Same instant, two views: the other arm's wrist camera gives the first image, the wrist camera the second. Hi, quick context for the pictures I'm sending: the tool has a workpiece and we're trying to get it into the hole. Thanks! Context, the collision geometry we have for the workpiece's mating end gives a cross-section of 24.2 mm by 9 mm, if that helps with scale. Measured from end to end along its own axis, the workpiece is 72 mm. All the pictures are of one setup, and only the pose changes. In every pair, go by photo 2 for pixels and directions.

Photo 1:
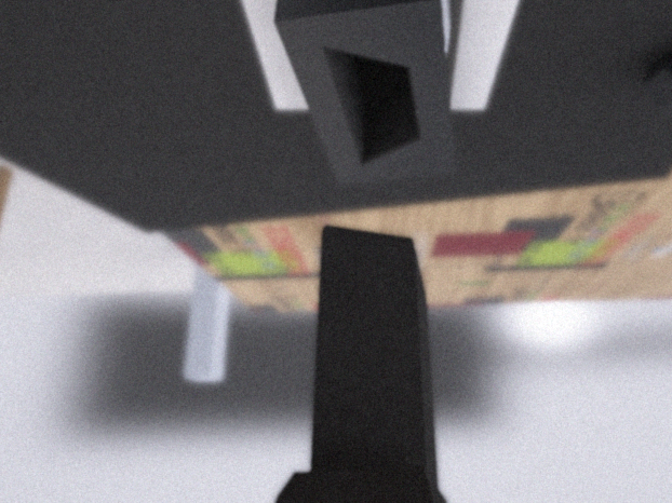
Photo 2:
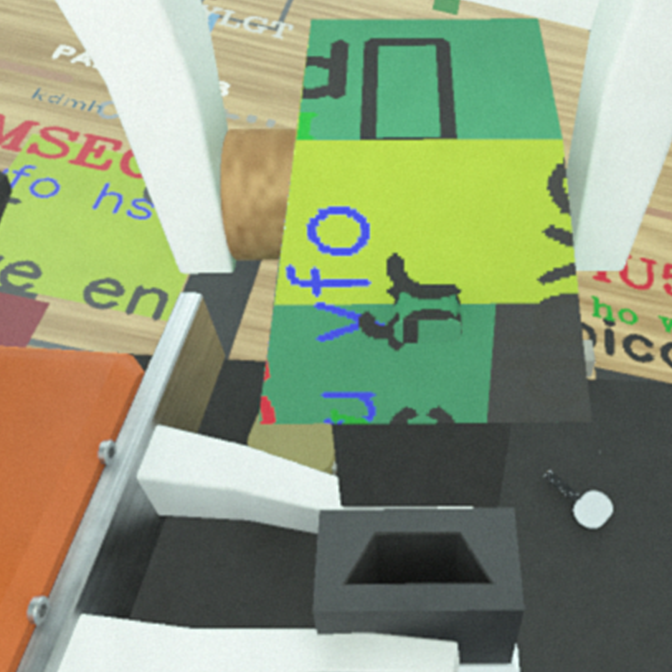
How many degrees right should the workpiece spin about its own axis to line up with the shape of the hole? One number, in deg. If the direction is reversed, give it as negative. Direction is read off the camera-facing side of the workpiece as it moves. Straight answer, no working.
0

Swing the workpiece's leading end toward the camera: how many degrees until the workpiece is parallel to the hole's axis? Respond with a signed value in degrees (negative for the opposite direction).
0

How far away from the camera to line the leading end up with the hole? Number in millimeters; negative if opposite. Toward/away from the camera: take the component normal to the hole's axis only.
0.0
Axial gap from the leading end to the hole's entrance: 24.6 mm

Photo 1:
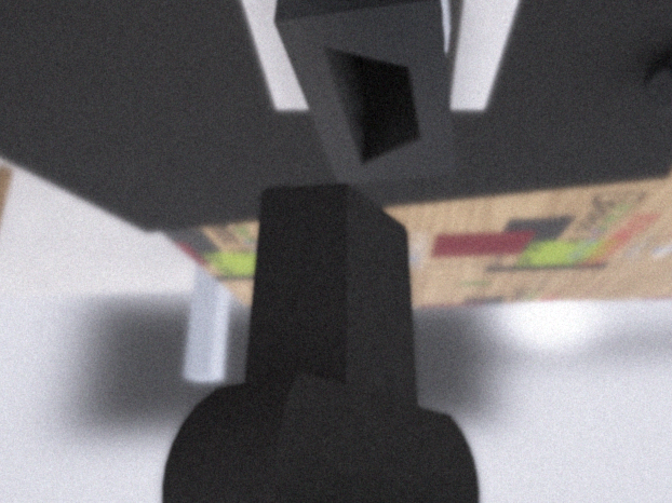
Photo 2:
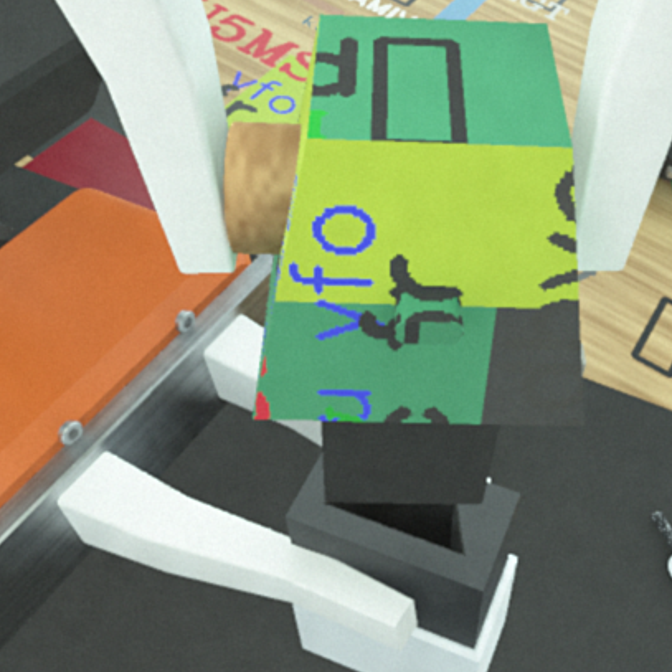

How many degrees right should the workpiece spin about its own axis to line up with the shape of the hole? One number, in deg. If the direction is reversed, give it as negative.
-23

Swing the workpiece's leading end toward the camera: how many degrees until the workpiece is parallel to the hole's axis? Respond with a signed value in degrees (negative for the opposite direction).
1

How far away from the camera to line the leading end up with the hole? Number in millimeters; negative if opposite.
4.8
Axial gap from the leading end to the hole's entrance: 15.8 mm

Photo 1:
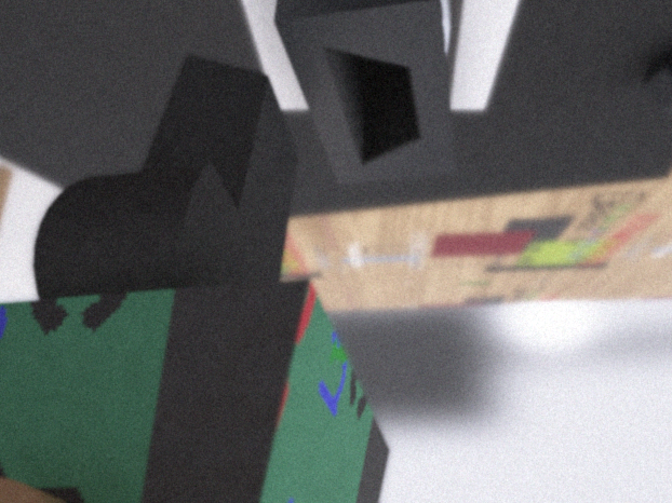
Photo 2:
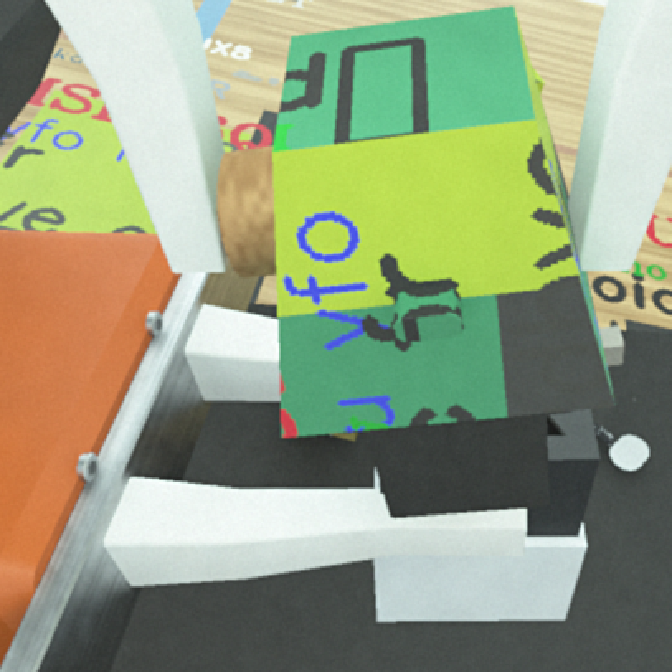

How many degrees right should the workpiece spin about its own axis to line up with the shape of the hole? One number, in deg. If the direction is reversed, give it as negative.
0

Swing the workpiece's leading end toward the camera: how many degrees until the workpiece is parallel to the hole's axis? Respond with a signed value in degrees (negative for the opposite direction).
1

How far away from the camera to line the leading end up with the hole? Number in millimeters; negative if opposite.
17.5
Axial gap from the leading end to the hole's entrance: 2.3 mm

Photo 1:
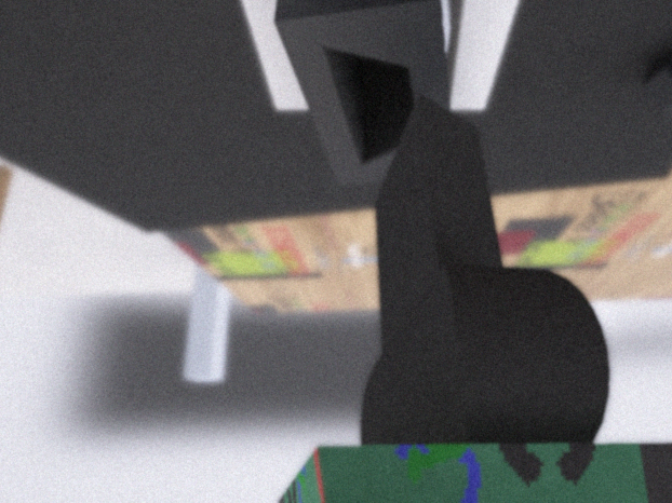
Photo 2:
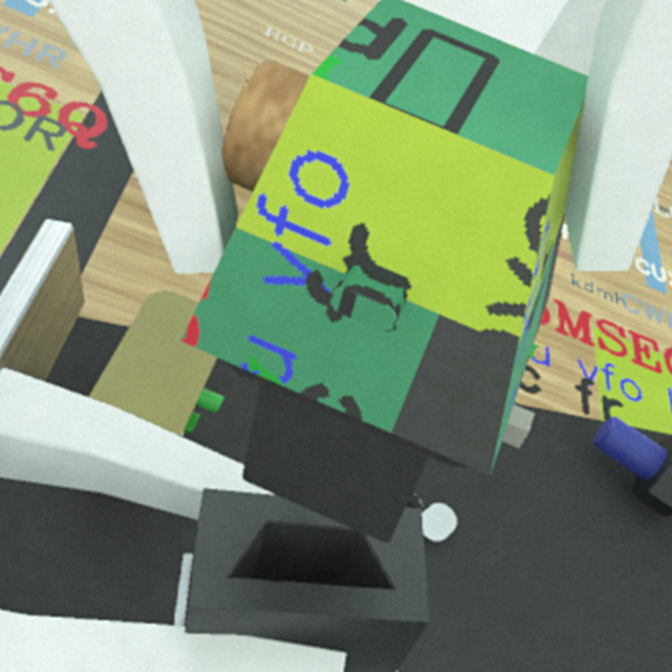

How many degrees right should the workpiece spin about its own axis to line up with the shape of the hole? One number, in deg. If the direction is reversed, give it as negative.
22

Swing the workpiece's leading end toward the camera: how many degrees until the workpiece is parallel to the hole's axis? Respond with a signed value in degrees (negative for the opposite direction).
-2

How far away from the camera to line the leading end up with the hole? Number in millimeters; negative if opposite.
-5.9
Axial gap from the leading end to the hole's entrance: 8.8 mm
